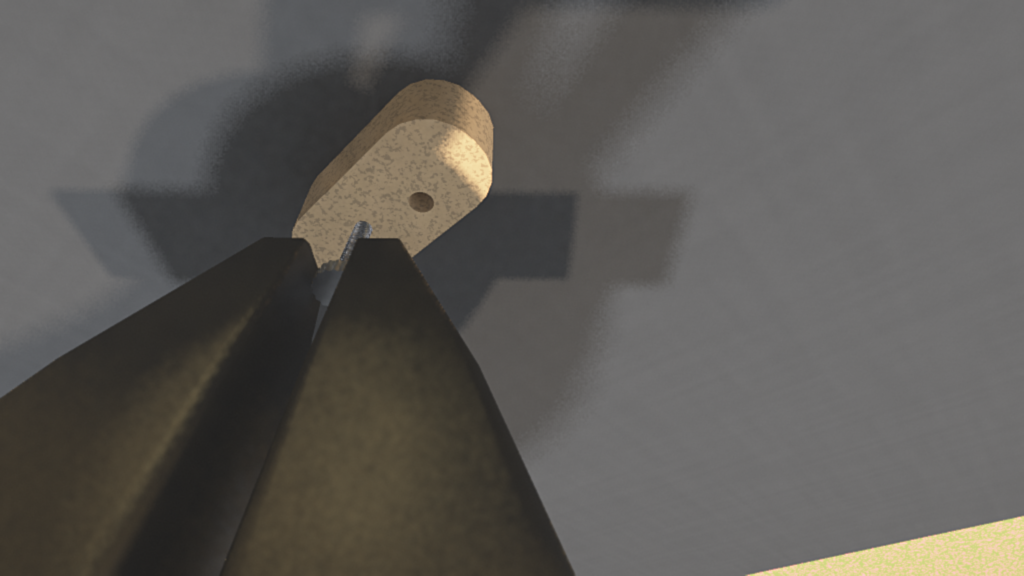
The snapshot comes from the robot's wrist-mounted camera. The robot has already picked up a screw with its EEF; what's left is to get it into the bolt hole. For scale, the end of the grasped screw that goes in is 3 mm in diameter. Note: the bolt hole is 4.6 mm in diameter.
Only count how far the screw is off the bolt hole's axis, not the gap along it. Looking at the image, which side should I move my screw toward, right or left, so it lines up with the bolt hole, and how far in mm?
Right, 8.5 mm
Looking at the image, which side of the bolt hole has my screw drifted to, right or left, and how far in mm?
Left, 8.5 mm
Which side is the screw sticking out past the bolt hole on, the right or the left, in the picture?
left
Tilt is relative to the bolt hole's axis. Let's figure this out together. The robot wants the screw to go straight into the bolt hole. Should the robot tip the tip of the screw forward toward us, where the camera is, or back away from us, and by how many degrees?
Forward toward us, 10 degrees.
